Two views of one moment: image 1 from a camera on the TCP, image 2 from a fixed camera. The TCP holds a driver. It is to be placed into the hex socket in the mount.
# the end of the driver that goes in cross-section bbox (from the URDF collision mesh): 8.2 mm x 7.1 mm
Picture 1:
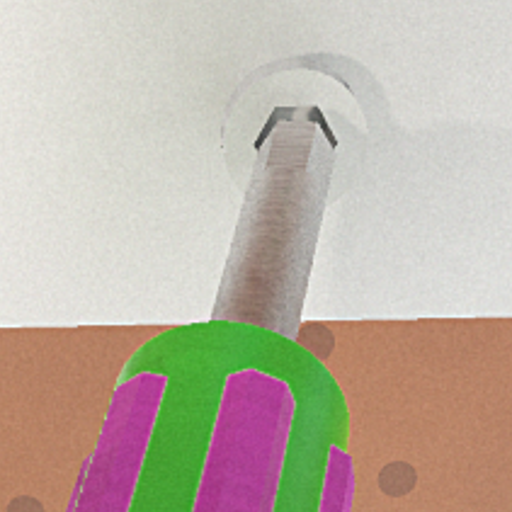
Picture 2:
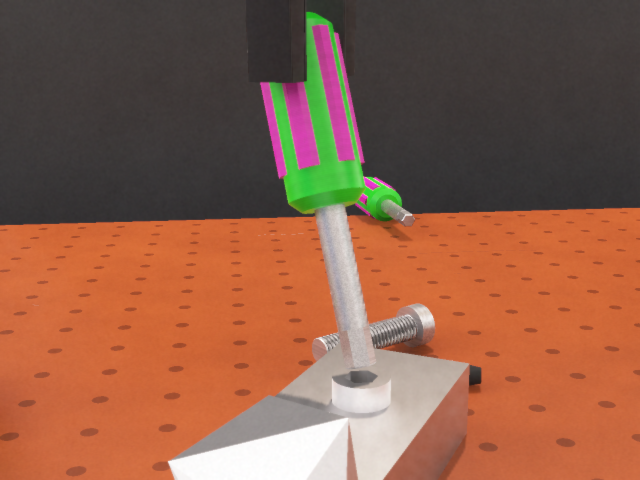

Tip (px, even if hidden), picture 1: (297, 149)
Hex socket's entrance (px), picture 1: (295, 143)
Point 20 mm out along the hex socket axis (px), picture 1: (312, 189)
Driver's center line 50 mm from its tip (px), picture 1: (220, 456)
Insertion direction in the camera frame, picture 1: [0.00, -0.47, 0.88]
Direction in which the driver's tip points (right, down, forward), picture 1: [0.19, -0.71, 0.68]
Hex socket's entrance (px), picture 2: (361, 376)
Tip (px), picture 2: (361, 366)
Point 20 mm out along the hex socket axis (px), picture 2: (361, 302)
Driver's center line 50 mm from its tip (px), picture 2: (323, 178)
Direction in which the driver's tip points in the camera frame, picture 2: [0.19, 0.98, -0.08]
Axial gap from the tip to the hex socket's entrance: 2.7 mm
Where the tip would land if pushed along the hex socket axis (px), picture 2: (361, 376)
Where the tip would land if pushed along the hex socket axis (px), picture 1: (295, 144)
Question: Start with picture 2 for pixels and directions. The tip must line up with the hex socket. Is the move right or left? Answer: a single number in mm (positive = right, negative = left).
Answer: 0.0
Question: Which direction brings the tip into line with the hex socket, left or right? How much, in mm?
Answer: 0.0 mm
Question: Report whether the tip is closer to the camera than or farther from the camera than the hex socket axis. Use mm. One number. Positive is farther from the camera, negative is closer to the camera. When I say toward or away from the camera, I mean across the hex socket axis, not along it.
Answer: 0.0
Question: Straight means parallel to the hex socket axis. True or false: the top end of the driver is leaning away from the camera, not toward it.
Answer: True
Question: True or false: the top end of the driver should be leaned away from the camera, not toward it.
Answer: False
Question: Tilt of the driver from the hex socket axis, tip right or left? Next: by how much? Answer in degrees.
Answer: Right, 12°
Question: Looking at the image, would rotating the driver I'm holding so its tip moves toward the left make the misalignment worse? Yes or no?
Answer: No
